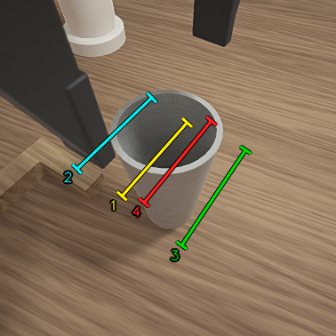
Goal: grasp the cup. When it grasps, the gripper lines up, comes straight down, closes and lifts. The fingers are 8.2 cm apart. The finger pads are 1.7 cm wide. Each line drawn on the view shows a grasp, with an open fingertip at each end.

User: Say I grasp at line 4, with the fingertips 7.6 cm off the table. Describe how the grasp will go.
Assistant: It's held firmly, and lifts cleanly.
